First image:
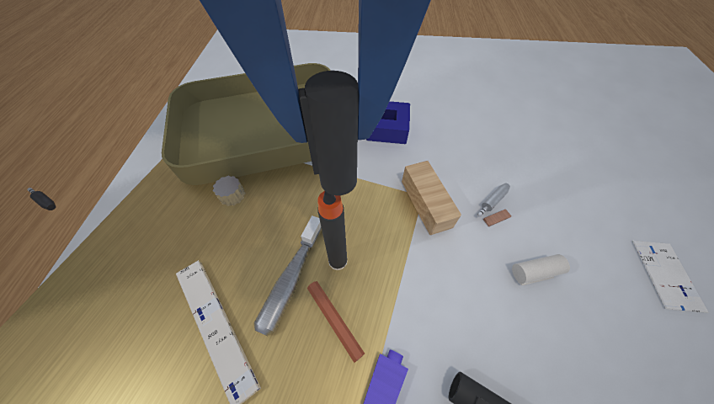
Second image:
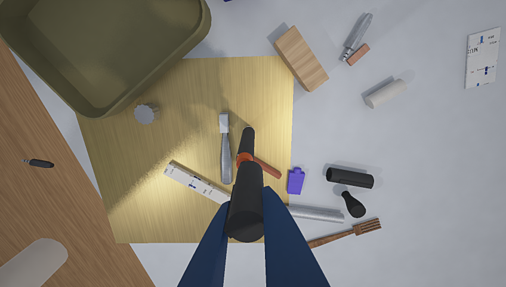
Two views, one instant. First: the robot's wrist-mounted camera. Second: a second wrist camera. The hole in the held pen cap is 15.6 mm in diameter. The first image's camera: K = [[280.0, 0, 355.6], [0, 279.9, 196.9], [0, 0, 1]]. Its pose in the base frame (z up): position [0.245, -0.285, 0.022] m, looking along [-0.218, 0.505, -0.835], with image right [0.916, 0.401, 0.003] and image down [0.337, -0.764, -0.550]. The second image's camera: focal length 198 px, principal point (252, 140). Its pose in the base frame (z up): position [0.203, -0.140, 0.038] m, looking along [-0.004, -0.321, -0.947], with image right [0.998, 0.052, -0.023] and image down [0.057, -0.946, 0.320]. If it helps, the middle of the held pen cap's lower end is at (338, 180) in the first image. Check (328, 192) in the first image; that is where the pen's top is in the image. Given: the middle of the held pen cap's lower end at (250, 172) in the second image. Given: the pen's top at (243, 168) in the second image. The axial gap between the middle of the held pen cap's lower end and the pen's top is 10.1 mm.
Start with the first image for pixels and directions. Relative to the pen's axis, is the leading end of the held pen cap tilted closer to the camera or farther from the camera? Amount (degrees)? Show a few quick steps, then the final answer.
If it were straight, the held pen cap would be seen about 37° from end-on
It's seen about 37° from end-on
Its back end leans 37 - 37 = 0°
So: 0 deg
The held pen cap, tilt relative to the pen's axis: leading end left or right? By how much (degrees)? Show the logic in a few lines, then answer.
Leading end at (338, 180)
50 mm back along its center line: (332, 98)
If it were straight, that would be at (332, 98)
The difference has a component of 0.6 px right
At about 2.76 px/mm, that's 0.6 / 2.76 = 0.2 mm
Its back end leans asin(0.2 / 50) = 0° that way
So: 0 deg
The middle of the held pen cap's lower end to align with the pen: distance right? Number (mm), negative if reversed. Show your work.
Leading end at (338, 180), pen at (328, 192)
Gap along the axis ≈ 10.1 mm
Pushed straight on, it lands at (339, 191)
Its miss has a component of 11.1 px right
Scale that way ≈ 1.85 px/mm
Offset = 11.1 / 1.85 = 6.0 mm
So: -6.0
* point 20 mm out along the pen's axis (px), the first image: (325, 169)
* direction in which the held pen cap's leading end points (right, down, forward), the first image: [-0.01, 0.55, 0.84]
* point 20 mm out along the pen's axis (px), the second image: (241, 182)
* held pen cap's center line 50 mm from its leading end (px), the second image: (247, 219)
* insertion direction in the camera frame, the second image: [0.02, -0.32, 0.95]
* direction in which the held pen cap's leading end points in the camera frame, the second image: [0.02, -0.32, 0.95]
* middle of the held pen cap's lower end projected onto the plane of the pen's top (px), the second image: (250, 166)
